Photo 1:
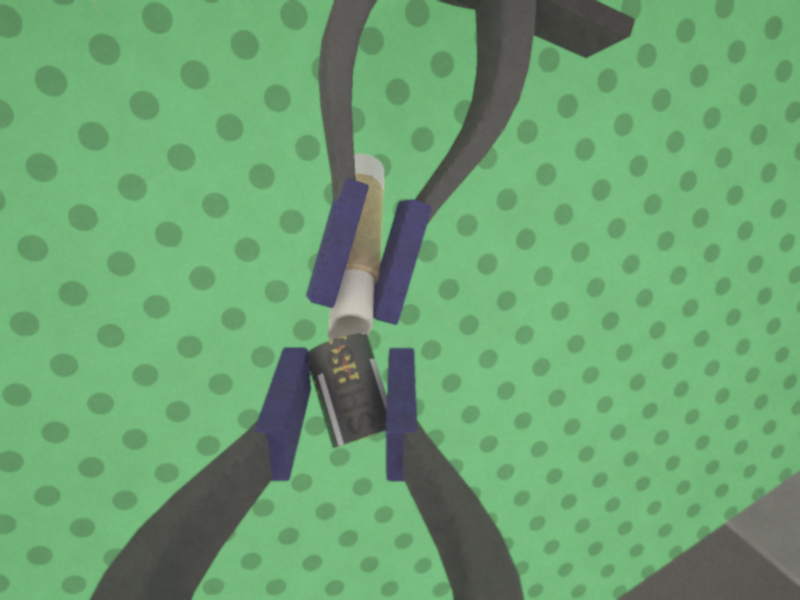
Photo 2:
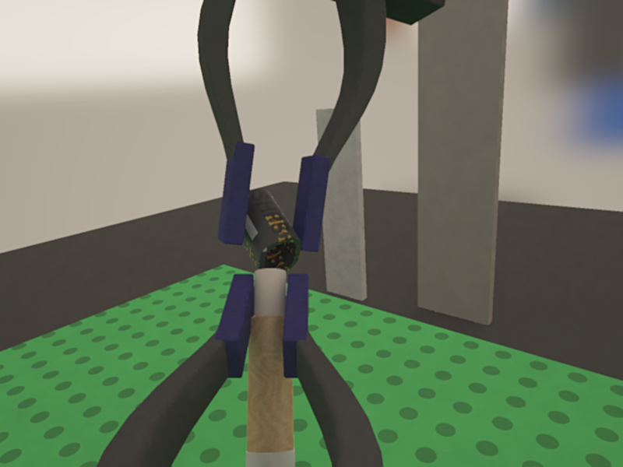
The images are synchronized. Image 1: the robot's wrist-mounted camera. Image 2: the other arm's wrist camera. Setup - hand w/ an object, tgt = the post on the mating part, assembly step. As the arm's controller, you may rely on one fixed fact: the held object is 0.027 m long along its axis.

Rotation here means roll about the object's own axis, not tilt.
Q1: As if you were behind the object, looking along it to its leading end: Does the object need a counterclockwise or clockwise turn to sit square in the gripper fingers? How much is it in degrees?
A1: counterclockwise, 14 deg

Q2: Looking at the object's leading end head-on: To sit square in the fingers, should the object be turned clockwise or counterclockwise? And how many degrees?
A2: clockwise, 14 deg

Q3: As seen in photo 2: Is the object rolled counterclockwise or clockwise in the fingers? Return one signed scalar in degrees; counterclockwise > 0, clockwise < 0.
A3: 14
